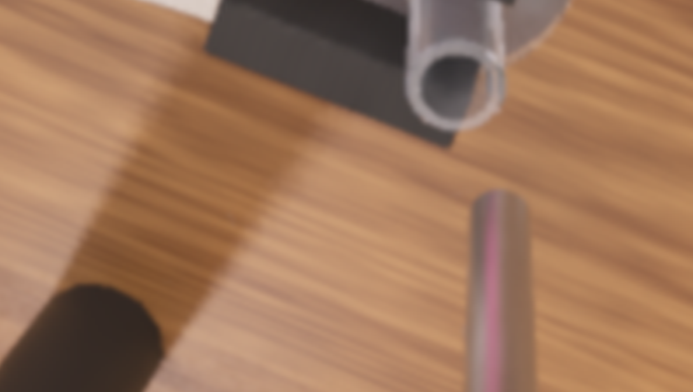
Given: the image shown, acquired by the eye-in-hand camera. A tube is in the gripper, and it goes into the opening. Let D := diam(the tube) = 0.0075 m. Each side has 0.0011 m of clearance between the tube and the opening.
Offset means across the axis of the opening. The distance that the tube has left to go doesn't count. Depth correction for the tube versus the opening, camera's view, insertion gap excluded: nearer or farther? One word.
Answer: nearer

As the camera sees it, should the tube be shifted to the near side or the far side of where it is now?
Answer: the near side

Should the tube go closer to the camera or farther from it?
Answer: Closer

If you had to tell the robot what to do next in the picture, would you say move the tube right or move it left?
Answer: I'd say move it left.

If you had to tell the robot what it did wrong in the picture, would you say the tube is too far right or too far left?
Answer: I'd say it's too far right.

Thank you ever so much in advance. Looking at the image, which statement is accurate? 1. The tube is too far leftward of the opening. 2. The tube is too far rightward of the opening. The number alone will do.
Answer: 2
